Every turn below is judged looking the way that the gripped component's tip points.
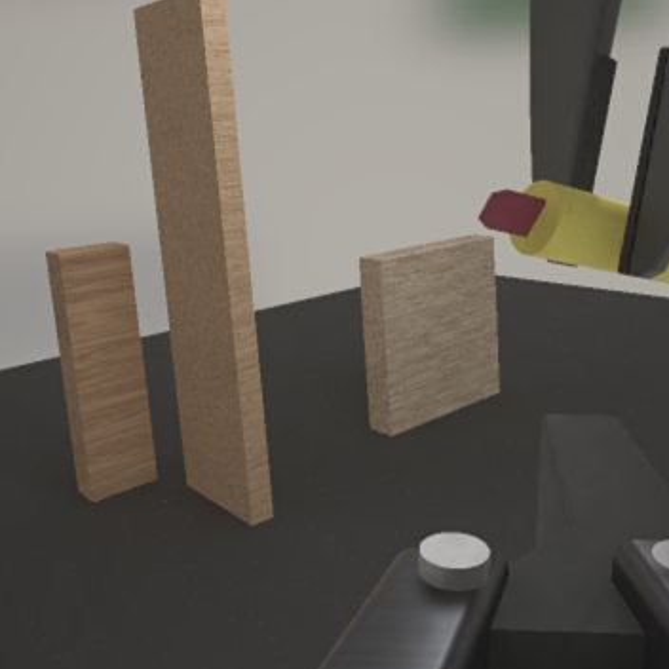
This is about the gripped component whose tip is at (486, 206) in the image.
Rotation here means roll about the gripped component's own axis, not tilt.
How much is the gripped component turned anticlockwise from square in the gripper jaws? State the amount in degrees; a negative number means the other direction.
28
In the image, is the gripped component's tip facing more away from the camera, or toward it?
Toward
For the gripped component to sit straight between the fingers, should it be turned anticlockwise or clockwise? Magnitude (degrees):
28 degrees clockwise
